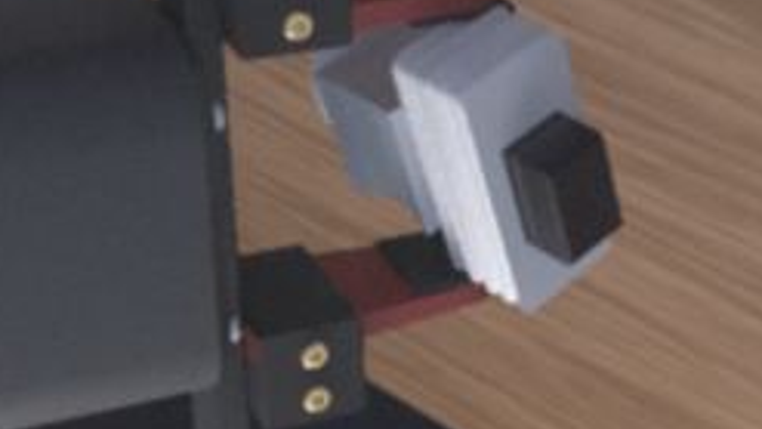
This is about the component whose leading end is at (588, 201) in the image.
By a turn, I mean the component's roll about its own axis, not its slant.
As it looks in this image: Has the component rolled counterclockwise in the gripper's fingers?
Yes
